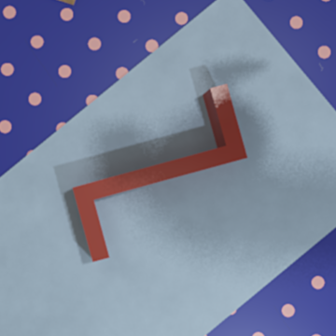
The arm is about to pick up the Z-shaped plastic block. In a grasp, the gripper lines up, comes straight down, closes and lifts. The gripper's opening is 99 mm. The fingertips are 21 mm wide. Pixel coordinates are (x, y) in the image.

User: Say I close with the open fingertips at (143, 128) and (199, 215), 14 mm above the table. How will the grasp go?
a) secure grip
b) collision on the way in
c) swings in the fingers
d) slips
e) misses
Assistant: a
